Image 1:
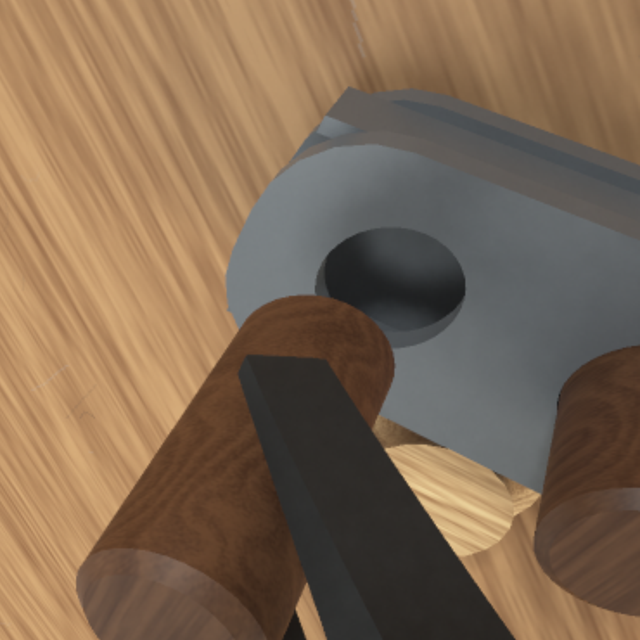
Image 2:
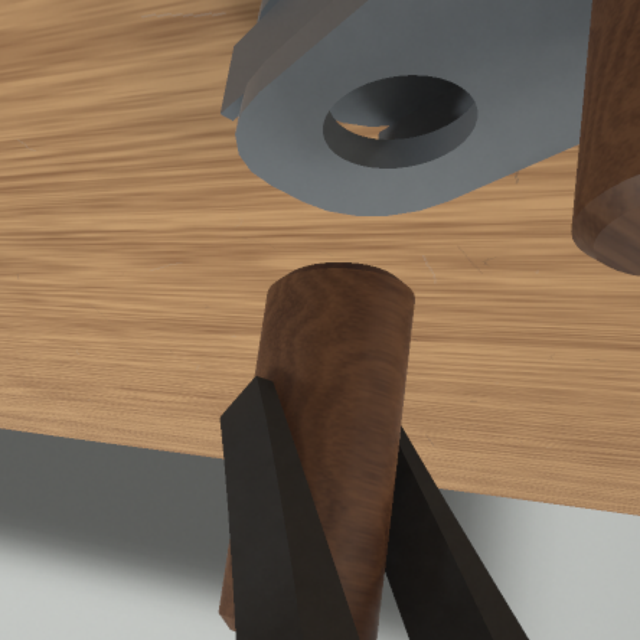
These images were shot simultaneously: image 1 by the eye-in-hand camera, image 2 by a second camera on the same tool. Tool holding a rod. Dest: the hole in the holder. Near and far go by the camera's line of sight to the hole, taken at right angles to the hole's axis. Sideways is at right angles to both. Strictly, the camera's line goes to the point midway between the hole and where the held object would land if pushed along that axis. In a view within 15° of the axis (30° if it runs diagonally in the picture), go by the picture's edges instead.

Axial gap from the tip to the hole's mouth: 28.1 mm
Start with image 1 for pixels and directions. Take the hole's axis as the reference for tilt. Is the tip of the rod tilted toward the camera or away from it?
toward
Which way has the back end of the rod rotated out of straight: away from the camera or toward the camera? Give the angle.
Away from the camera, 2°
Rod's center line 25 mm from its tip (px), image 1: [258, 455]
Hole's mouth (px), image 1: [386, 290]
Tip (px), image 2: [339, 288]
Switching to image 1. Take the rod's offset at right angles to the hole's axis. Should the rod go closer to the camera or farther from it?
Farther
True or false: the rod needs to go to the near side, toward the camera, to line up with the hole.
False
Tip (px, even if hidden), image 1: [314, 354]
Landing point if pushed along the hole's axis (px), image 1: [360, 269]
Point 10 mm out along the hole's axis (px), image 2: [388, 180]
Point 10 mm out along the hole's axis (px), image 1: [372, 319]
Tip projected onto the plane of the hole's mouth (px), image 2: [363, 138]
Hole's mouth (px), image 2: [396, 126]
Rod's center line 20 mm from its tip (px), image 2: [323, 404]
